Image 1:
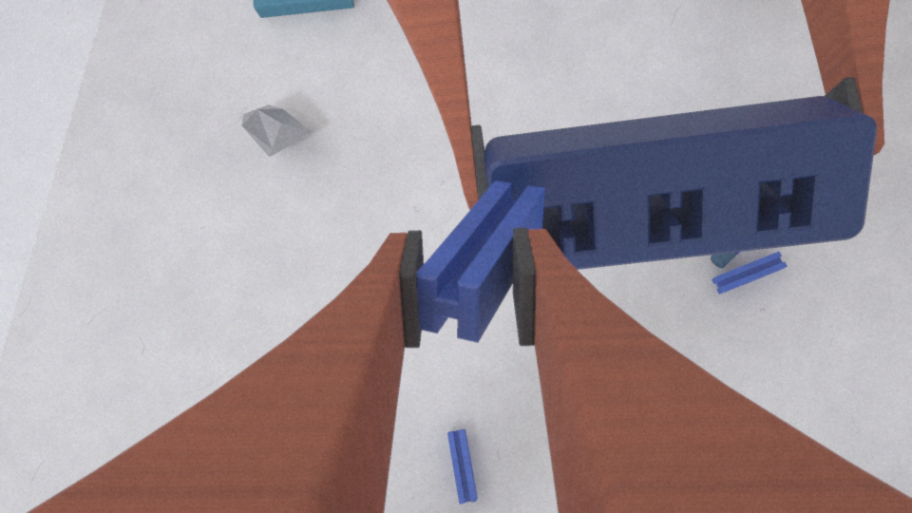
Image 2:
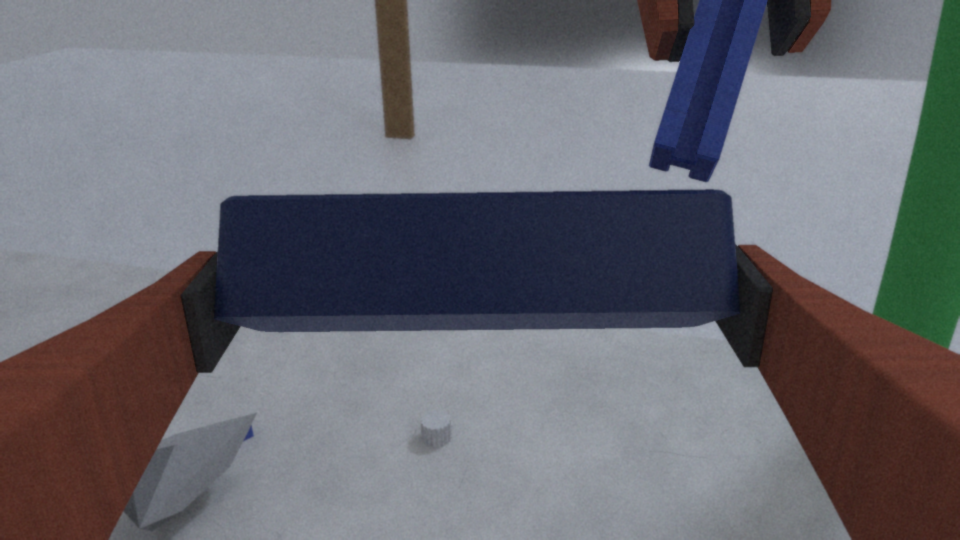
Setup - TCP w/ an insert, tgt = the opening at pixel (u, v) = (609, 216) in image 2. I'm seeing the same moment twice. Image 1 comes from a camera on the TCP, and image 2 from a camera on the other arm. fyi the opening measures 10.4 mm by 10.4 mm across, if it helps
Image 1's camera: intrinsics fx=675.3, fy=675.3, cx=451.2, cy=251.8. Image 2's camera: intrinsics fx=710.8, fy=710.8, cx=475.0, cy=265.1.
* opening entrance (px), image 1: (568,230)
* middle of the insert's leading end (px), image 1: (519,207)
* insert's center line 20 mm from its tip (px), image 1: (486,253)
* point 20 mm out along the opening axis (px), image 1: (584,275)
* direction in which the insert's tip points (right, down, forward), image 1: [0.36, -0.44, 0.82]
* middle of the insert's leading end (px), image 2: (681,165)
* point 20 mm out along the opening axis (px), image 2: (604,100)
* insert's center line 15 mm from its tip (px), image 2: (708,77)
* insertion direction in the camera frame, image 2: [0.01, 0.98, -0.17]
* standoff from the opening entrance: 5.8 mm
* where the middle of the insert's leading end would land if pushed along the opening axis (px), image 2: (683,201)
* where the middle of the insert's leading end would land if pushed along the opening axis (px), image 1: (517,196)
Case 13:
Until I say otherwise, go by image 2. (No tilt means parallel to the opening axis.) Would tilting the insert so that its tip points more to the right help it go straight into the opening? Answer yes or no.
yes
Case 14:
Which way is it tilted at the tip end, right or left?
left
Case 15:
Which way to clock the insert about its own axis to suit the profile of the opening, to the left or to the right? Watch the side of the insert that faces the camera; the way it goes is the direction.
right
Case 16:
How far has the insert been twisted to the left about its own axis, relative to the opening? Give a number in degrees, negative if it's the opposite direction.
8.6
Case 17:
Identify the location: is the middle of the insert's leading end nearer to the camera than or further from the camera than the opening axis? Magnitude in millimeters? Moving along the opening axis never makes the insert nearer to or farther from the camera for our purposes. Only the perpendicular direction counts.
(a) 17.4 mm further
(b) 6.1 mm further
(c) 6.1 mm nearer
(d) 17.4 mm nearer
c
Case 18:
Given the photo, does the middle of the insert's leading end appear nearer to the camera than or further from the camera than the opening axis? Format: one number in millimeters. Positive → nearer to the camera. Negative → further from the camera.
6.1
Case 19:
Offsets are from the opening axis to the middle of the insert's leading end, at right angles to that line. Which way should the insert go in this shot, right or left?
It should go left.
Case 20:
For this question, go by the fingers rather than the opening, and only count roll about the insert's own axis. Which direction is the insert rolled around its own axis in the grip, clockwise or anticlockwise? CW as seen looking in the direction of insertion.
clockwise
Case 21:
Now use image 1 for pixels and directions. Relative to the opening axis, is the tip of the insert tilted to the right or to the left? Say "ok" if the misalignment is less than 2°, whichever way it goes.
right
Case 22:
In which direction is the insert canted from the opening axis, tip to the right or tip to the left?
right
